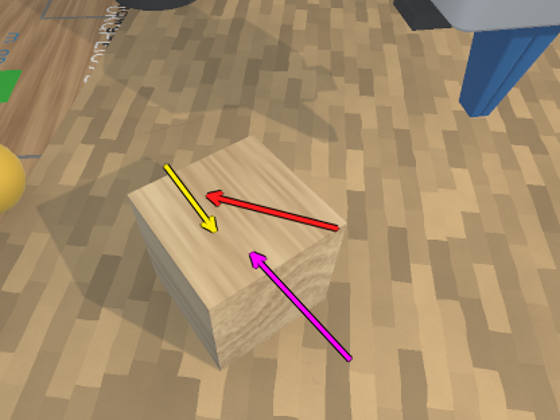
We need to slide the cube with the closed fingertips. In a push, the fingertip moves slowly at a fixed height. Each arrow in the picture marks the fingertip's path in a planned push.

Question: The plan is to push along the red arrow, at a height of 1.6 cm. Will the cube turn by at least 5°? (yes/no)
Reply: yes
